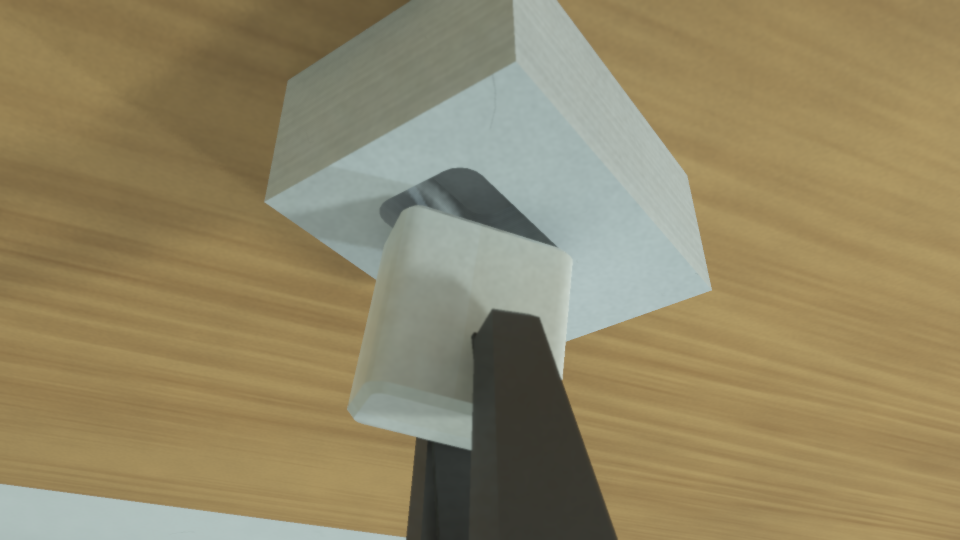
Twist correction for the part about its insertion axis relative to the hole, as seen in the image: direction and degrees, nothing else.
clockwise 34°
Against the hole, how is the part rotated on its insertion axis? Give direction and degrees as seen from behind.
Anticlockwise 34°
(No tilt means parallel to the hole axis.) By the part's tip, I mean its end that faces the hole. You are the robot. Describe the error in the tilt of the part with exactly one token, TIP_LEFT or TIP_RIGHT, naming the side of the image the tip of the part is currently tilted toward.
TIP_RIGHT
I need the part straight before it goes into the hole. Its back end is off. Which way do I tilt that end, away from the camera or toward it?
Toward the camera.
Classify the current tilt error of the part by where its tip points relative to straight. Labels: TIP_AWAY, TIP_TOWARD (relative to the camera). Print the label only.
TIP_TOWARD
